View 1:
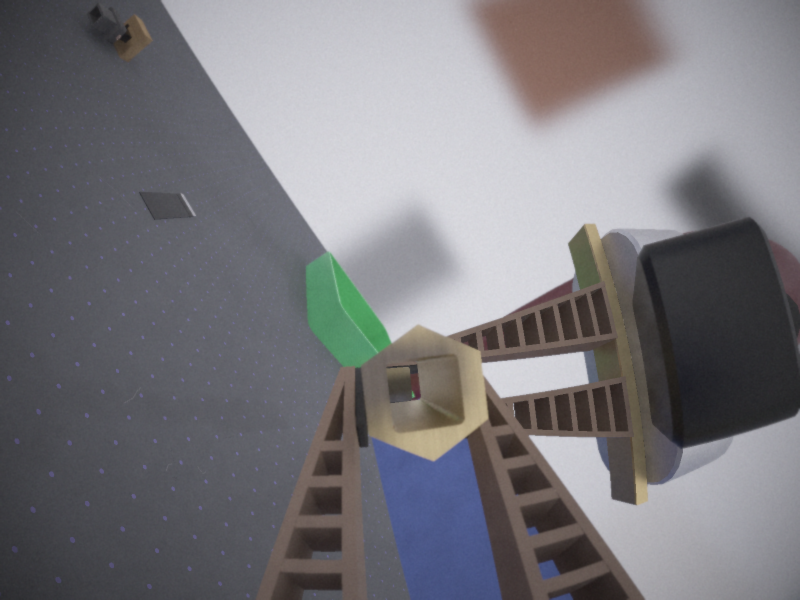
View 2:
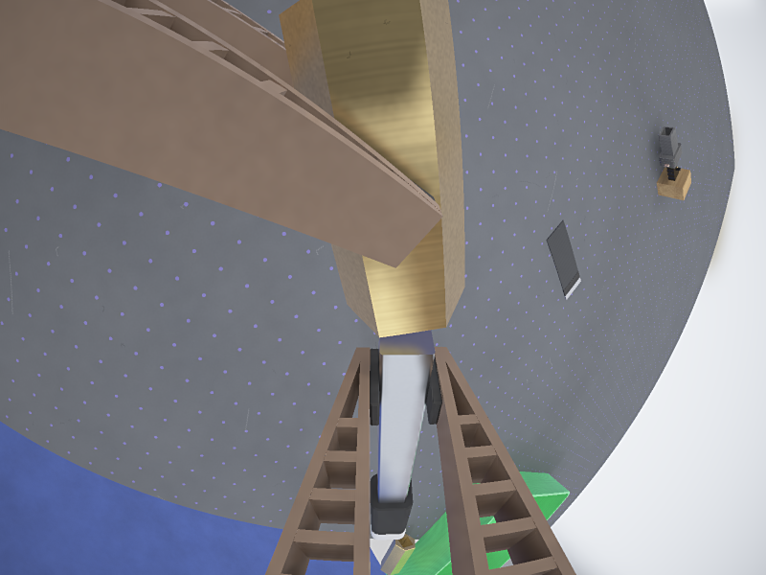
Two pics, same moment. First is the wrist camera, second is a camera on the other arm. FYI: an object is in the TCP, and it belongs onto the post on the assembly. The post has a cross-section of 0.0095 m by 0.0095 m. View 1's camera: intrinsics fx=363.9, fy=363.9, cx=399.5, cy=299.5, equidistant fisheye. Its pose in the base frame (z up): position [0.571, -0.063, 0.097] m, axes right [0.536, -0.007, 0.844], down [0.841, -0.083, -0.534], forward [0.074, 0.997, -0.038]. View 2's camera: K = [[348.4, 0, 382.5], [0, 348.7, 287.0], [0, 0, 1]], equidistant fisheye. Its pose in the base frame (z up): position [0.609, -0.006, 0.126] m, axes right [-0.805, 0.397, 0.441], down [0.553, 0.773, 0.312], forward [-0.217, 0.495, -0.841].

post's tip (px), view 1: x=394, y=384
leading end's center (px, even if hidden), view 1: x=399, y=382
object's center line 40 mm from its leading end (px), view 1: x=423, y=392
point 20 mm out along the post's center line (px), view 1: x=395, y=374
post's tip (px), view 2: x=406, y=335
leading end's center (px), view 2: x=406, y=297
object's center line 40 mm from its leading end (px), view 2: x=366, y=20
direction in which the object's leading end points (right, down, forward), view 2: [0.14, 0.78, 0.61]
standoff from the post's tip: 0.96 cm
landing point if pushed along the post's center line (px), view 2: x=403, y=340
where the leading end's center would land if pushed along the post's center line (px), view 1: x=398, y=386
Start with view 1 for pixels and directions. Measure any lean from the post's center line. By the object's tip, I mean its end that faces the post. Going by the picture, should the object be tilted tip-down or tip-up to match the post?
tip-down
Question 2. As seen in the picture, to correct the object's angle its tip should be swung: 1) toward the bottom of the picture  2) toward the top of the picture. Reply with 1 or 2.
1
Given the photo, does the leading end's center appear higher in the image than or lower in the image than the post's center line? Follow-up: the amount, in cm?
lower, 0.05 cm
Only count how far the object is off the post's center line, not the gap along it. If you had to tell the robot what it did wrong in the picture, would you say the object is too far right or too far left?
I'd say it's too far right.
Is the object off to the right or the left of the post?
It's off to the right.
